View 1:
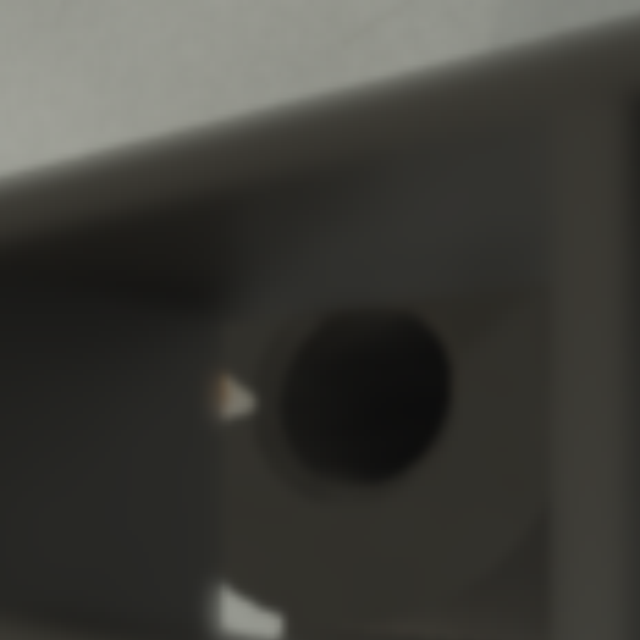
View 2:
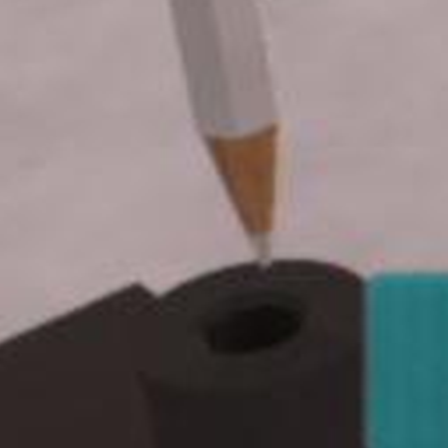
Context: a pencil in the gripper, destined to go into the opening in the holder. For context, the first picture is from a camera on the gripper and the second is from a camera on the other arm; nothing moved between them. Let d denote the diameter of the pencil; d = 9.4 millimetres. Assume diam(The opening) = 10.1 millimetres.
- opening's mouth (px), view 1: (354, 393)
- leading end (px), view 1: (246, 403)
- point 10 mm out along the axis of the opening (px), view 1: (256, 374)
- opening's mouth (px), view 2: (251, 321)
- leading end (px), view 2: (266, 264)
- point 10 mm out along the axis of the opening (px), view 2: (233, 234)
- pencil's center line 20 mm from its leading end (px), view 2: (231, 84)
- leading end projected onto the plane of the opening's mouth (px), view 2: (273, 302)
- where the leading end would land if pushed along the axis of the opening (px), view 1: (289, 411)
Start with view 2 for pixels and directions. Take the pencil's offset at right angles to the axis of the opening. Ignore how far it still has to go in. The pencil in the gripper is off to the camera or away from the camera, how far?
Away from the camera, 2.9 mm.
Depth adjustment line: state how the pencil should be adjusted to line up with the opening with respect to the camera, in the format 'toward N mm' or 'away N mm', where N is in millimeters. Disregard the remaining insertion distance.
toward 2.9 mm
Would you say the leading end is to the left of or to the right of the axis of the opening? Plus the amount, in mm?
right, 2.6 mm
